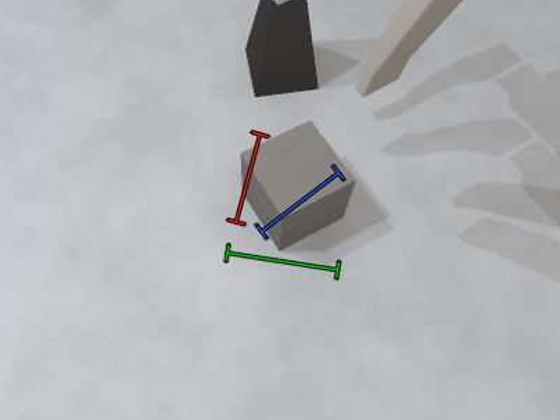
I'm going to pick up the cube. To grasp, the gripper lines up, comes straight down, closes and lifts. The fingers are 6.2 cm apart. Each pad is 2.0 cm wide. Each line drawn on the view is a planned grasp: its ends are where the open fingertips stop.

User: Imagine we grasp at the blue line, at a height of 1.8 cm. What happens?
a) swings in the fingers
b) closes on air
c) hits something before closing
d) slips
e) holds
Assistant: e
